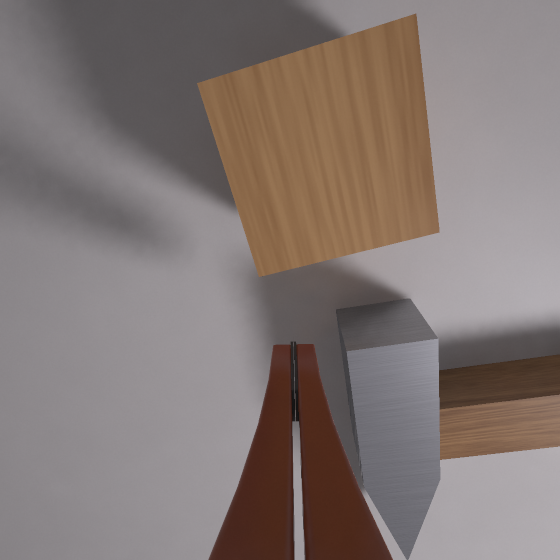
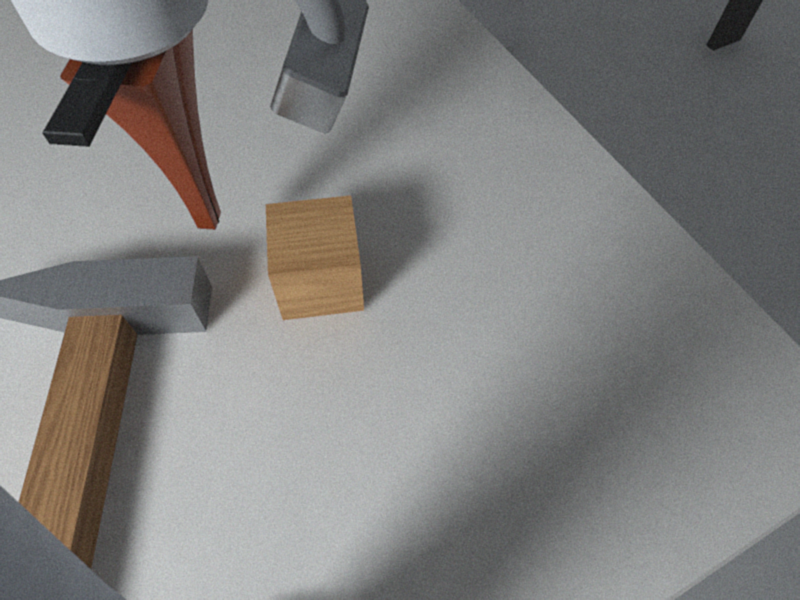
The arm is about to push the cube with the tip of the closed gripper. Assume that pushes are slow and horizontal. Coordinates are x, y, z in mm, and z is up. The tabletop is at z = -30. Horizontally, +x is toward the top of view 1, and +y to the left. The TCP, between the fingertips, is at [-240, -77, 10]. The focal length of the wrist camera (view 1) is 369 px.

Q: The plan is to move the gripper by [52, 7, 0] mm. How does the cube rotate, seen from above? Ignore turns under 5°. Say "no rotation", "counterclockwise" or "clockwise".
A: clockwise
